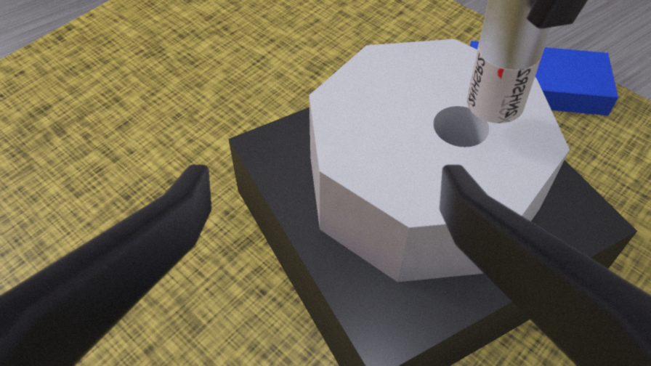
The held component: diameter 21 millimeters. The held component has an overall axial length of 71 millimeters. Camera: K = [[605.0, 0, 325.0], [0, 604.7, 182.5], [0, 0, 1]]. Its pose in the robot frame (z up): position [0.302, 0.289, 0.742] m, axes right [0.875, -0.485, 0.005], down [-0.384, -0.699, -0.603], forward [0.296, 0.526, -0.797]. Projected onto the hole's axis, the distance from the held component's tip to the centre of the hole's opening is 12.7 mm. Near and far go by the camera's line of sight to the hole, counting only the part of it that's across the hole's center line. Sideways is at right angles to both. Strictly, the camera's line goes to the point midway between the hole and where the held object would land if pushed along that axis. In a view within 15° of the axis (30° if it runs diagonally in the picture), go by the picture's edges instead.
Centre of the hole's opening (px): [461, 126]
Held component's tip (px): [495, 103]
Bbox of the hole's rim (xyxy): [433, 106, 489, 147]
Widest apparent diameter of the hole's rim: 56 px
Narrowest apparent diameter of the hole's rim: 40 px
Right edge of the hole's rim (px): [488, 133]
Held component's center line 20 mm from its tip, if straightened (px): [508, 61]
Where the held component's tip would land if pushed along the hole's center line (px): [487, 126]
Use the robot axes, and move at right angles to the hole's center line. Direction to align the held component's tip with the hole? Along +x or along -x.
-x
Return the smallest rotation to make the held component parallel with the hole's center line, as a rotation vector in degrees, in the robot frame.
[1, 2, 0]
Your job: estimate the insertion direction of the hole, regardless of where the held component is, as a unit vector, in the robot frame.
[0.00, 0.00, -1.00]
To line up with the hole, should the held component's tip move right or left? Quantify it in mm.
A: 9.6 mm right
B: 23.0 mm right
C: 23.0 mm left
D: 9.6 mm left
D
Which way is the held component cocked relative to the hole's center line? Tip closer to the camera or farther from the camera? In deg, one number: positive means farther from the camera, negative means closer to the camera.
1
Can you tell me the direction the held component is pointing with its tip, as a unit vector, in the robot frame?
[0.03, -0.01, -1.00]
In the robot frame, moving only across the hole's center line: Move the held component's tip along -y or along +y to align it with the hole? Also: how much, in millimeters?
5.1 mm +y
